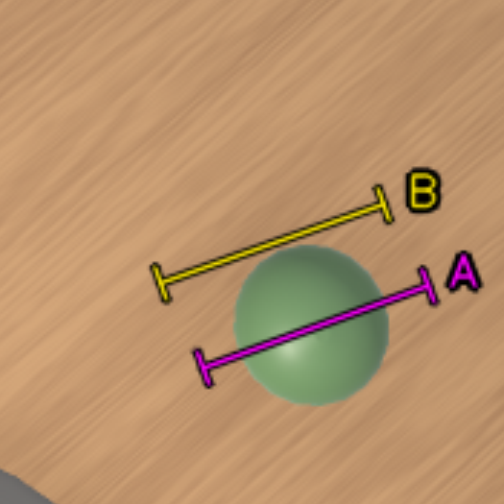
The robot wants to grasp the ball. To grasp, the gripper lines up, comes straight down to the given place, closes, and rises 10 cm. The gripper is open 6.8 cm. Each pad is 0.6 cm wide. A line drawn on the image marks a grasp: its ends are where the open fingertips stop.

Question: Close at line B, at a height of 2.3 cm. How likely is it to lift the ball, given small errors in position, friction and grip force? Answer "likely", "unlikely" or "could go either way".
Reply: unlikely
